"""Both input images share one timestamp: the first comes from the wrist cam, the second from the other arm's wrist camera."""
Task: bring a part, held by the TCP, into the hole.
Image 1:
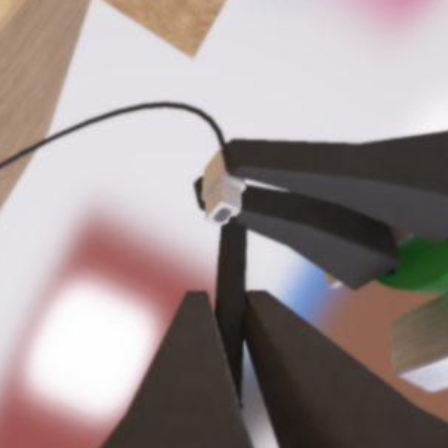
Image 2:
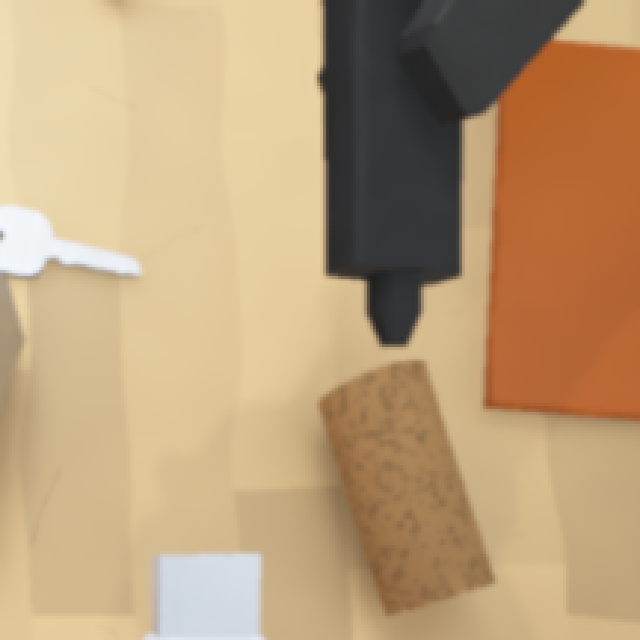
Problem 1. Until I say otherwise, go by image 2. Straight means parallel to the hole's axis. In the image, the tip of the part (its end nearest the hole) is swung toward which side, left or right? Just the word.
right
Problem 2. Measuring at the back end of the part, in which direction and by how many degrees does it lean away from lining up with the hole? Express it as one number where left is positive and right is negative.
+1.9°
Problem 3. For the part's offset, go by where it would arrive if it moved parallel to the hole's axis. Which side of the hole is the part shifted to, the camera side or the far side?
The far side, 16.8 mm.
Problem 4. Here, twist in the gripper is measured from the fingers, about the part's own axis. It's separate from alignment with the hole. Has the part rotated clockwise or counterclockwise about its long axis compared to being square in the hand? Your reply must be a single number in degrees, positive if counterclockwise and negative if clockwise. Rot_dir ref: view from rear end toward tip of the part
2.4
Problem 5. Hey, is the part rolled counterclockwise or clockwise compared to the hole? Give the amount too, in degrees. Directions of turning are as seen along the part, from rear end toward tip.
counterclockwise, 27.2 degrees
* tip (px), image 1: (233, 220)
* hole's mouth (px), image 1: (222, 215)
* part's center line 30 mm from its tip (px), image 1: (227, 323)
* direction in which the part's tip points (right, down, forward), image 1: [0.10, -0.90, 0.43]
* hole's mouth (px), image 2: (204, 555)
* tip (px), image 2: (394, 345)
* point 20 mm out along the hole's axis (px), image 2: (205, 367)
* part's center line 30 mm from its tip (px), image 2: (394, 72)
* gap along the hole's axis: 24.3 mm
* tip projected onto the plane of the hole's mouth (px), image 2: (387, 551)
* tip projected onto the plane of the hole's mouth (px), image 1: (234, 153)
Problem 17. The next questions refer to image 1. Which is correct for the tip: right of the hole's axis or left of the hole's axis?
right
